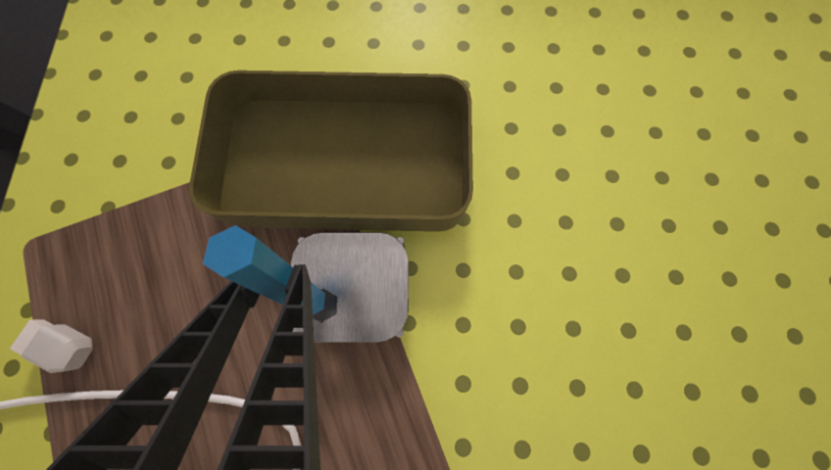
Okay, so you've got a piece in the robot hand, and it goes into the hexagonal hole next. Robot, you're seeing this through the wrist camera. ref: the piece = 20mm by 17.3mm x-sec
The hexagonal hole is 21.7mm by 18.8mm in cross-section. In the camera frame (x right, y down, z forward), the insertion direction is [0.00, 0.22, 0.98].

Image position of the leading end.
(310, 301)
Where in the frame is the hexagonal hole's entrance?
(321, 305)
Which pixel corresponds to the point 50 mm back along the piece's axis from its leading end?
(280, 282)
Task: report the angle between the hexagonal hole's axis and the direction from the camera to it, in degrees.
15°
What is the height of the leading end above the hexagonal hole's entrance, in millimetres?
3.1 mm
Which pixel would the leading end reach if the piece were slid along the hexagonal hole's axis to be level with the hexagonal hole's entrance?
(312, 301)
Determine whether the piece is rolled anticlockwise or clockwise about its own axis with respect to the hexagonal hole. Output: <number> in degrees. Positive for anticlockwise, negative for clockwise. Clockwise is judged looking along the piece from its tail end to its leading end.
0
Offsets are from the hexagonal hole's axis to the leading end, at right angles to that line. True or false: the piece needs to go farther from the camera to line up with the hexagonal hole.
False
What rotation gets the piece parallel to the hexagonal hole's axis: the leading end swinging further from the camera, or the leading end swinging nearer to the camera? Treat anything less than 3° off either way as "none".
none
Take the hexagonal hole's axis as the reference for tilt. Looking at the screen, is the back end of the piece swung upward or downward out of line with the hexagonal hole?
upward
